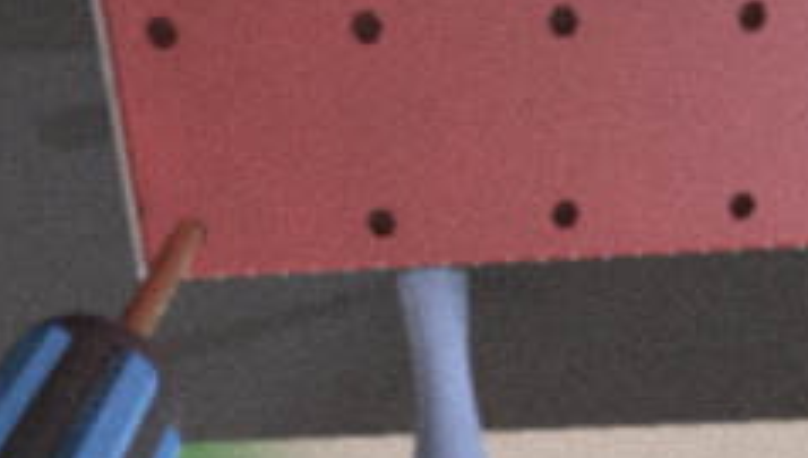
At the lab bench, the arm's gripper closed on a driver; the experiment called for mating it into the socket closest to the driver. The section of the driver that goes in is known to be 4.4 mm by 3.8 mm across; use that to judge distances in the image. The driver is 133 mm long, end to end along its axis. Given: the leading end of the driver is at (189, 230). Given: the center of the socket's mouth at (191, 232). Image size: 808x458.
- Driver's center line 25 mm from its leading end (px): (155, 288)
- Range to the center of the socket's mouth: 24.9 cm
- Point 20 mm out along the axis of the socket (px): (183, 269)
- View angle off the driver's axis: 22°
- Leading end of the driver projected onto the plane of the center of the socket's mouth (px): (191, 218)
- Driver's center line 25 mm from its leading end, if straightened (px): (178, 279)

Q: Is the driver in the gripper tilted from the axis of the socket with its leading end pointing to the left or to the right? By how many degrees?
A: 6° right

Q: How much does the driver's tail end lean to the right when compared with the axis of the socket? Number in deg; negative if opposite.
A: -6

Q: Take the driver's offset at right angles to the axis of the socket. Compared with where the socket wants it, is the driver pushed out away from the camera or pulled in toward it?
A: Pulled in

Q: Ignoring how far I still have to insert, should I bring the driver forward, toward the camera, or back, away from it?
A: I should bring it back.

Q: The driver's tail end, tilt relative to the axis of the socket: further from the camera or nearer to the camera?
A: Further

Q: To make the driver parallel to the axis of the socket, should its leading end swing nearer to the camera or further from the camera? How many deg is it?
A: 5° further
